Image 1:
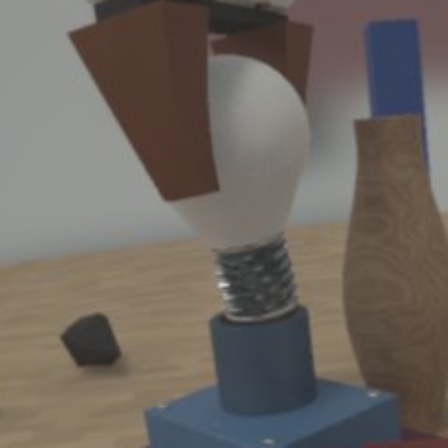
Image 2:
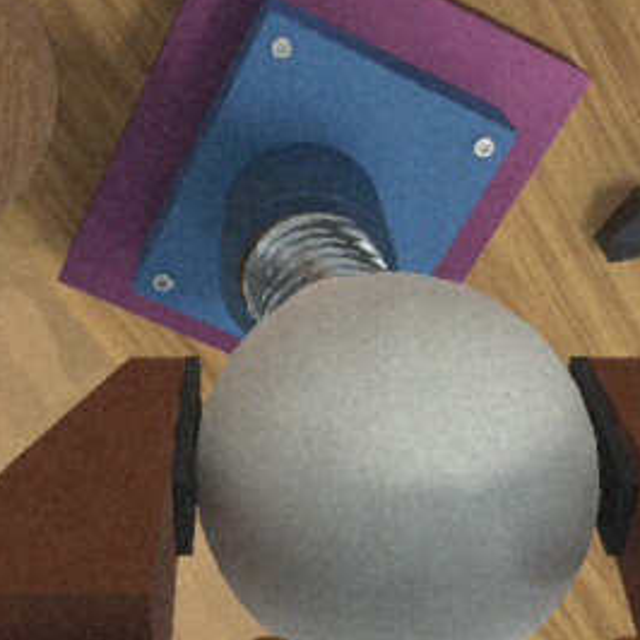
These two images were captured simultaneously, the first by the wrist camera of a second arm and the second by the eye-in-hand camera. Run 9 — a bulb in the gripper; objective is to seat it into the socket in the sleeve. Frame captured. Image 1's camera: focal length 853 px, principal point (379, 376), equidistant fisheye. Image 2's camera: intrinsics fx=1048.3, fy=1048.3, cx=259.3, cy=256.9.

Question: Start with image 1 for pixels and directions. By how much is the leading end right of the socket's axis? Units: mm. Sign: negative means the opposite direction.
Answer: 1.9
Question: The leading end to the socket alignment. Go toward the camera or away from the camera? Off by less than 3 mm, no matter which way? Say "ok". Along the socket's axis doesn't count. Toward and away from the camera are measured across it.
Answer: ok
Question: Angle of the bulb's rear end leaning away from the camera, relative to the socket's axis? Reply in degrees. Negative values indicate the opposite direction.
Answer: -6
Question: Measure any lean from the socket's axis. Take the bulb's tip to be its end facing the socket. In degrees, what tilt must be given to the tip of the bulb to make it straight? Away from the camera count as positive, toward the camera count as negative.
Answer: -6°
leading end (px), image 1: (263, 309)
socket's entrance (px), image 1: (258, 314)
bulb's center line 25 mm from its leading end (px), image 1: (246, 238)
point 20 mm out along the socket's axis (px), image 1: (251, 256)
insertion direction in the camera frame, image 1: [0.08, 0.95, 0.31]
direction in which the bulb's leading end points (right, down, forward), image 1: [0.17, 0.89, 0.42]
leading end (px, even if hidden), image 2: (310, 272)
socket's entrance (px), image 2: (308, 278)
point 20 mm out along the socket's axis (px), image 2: (314, 329)
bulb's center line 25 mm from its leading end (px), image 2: (339, 342)
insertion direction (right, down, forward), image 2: [-0.01, -0.41, 0.91]
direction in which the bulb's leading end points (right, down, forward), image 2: [-0.15, -0.45, 0.88]
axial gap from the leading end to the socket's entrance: 1.9 mm
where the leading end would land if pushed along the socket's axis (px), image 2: (310, 267)
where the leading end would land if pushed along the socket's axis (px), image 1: (263, 314)
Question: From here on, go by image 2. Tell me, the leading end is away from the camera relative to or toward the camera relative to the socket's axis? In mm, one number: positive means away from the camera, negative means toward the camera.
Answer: -2.1
